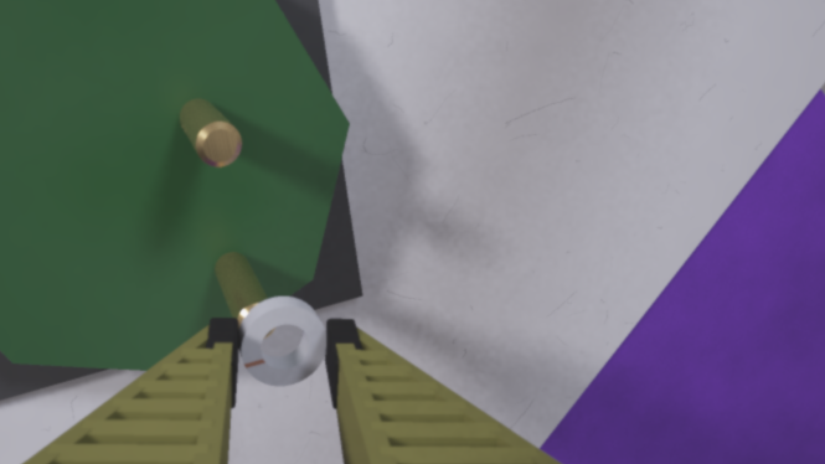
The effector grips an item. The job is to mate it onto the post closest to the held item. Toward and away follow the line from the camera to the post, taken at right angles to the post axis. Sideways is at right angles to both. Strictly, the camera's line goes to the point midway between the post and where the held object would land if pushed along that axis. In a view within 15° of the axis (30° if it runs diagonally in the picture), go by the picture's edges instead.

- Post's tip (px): (258, 325)
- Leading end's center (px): (279, 335)
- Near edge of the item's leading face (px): (262, 300)
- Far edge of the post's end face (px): (264, 336)
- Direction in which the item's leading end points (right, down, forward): [-0.19, -0.26, 0.95]
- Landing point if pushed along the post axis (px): (274, 325)
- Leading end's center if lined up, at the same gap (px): (263, 335)
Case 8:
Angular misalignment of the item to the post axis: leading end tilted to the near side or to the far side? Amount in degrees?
2° to the far side
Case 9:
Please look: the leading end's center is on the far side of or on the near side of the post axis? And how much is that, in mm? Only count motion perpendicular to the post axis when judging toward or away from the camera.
1.8 mm to the far side
